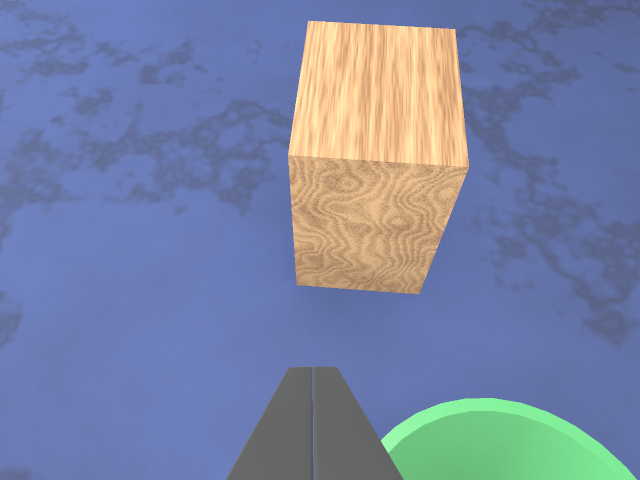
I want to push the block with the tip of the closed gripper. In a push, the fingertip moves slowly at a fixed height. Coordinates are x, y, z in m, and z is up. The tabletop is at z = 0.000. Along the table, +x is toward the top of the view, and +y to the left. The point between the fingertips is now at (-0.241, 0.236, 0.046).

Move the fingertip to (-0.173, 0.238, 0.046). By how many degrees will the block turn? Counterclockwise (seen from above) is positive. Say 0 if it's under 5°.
-19

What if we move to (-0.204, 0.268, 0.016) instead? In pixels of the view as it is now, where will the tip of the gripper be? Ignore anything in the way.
(220, 295)

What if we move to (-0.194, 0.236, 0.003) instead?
(314, 286)
